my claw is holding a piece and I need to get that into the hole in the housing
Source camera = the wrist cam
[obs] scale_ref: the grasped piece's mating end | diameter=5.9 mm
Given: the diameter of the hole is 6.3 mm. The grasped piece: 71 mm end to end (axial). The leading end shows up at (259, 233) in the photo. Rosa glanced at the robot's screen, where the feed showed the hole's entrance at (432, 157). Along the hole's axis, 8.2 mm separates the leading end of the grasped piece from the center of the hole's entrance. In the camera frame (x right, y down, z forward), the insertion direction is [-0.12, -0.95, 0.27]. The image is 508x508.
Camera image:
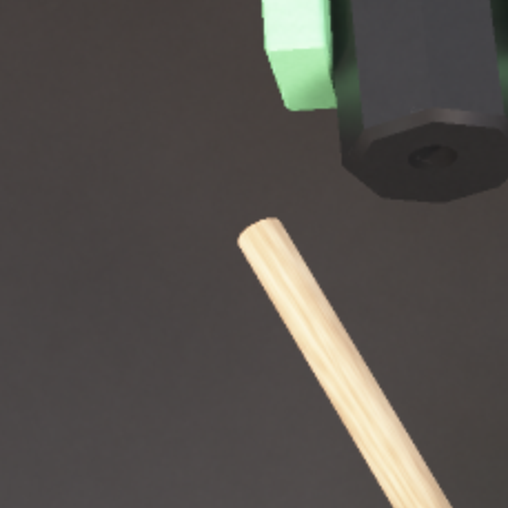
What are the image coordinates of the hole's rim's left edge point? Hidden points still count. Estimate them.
(407, 159)
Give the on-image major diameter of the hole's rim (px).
50 px
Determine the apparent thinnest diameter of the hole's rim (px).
24 px
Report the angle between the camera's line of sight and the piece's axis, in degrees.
64 deg
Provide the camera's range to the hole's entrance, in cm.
19.6 cm
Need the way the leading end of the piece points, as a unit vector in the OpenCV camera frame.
[-0.51, -0.83, 0.22]
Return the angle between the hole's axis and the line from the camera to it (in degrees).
62 deg
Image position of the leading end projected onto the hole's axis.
(439, 216)
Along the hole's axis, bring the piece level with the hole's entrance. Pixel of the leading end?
(255, 174)
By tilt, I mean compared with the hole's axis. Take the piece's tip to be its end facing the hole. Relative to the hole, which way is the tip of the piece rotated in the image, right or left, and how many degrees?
Left, 24 degrees
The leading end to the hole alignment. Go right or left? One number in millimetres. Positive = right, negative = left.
22
